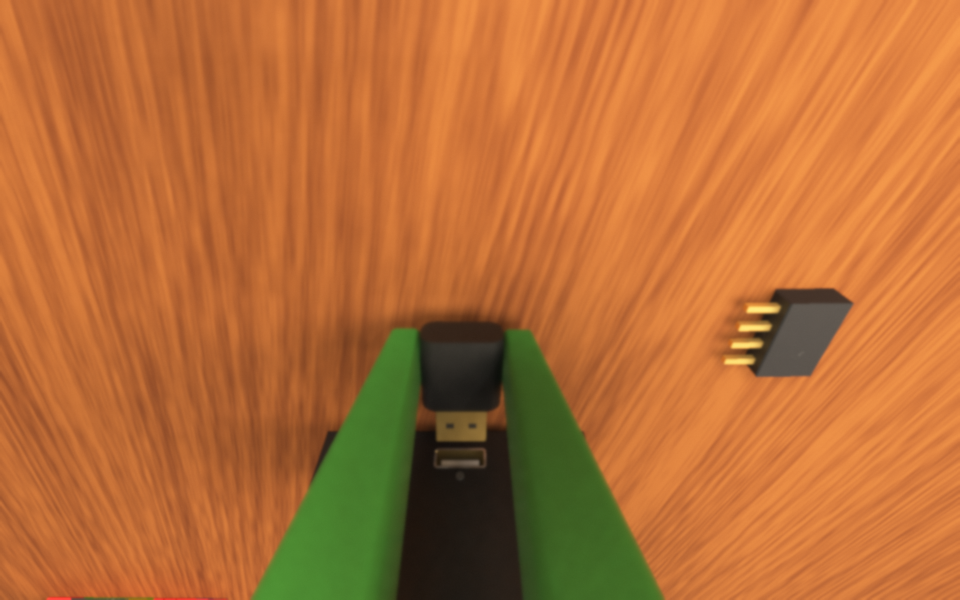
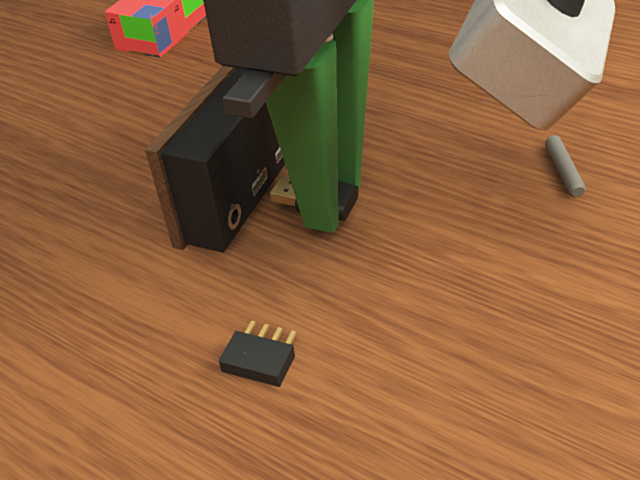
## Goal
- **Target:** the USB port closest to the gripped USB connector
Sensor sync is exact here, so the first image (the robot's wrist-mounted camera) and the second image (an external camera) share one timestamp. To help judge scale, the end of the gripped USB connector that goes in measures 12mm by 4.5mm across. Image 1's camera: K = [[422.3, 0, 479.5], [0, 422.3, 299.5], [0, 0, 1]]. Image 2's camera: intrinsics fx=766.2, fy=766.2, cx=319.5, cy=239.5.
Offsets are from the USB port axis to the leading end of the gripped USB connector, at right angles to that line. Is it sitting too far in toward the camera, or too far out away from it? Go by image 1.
Too far out away from it

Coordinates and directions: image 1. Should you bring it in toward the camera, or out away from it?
In toward the camera

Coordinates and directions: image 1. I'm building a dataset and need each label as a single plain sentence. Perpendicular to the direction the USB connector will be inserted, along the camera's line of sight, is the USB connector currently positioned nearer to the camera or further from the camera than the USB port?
It is positioned further from the camera.
